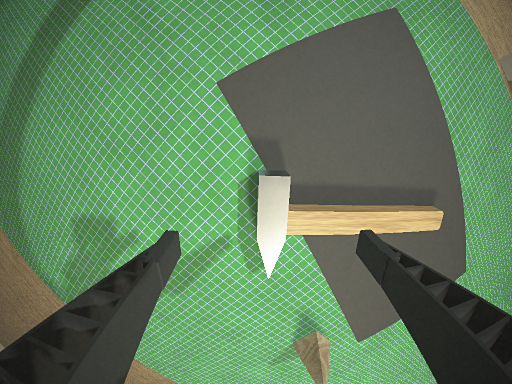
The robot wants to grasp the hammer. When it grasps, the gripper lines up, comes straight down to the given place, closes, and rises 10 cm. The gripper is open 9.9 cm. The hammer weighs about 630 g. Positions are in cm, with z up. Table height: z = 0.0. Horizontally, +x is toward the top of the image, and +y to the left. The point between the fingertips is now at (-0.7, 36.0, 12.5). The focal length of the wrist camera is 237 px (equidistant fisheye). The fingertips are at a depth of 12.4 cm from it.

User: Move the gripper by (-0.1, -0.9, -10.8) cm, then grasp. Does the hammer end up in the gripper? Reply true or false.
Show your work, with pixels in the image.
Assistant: Open fingertips: (220, 191) and (321, 192)
Their height above the table: 1.6 cm
Way in: clear.
The fingers overlap it by 1.2 cm from their tips.
Width at the pads: 2.8 cm
Once gripped, the pads press on it head-on.
Weight: about 630 g
Center of mass: (283, 217), 3.0 cm horizontally from the middle of where it's gripped
The pads can hold that.
Answer: true

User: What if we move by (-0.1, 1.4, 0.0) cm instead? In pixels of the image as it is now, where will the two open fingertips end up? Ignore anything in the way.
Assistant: (157, 244) and (335, 245)

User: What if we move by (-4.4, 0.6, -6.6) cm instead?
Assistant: (200, 251) and (313, 251)

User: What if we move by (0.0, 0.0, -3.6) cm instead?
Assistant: (194, 218) and (337, 218)

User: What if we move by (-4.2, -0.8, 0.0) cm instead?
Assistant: (201, 301) and (355, 296)
